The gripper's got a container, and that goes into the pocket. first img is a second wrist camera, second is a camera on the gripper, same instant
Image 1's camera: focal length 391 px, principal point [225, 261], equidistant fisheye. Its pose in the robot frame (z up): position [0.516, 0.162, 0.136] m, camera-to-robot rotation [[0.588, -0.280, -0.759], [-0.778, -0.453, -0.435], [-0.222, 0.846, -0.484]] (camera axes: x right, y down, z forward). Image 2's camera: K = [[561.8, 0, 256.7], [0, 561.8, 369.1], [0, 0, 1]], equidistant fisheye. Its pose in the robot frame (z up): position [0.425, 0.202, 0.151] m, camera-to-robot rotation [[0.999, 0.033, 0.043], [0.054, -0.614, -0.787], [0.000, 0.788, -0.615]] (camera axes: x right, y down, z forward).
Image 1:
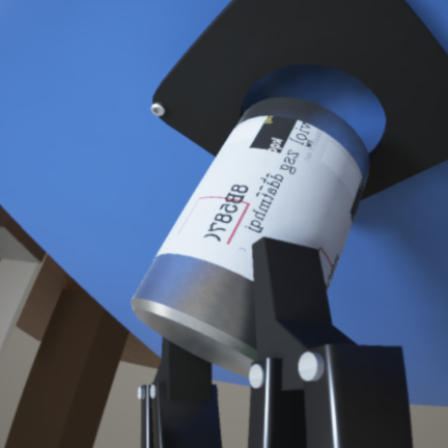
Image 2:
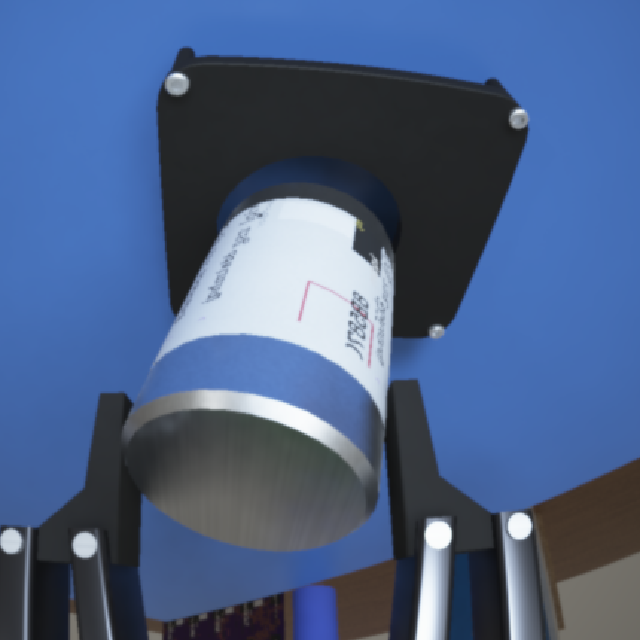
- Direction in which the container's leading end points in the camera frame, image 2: [0.21, -0.69, 0.69]
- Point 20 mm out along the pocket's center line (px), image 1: [308, 165]
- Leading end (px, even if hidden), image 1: [304, 148]
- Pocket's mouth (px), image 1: [312, 127]

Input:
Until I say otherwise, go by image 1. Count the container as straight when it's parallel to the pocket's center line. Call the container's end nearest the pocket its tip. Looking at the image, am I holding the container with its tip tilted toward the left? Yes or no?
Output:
No

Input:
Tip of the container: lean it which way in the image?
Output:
Left

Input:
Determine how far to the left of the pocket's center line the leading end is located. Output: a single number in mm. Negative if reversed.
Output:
+2.1
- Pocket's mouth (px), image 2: [309, 236]
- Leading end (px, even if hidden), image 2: [306, 258]
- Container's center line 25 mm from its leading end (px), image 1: [278, 202]

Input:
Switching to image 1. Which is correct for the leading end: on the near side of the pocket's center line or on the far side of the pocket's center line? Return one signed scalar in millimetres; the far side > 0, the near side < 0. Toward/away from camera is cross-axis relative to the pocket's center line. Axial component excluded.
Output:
+0.6
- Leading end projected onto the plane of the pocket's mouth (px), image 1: [306, 128]

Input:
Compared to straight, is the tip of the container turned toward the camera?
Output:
Yes

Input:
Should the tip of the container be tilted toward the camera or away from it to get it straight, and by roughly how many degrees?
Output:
Away from the camera, 6°
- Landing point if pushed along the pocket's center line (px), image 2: [303, 232]
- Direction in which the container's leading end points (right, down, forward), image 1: [0.43, -0.83, 0.35]

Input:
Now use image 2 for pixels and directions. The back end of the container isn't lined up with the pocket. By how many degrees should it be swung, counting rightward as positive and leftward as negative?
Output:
+11°

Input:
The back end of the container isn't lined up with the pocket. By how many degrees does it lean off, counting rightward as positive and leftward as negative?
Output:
-11°
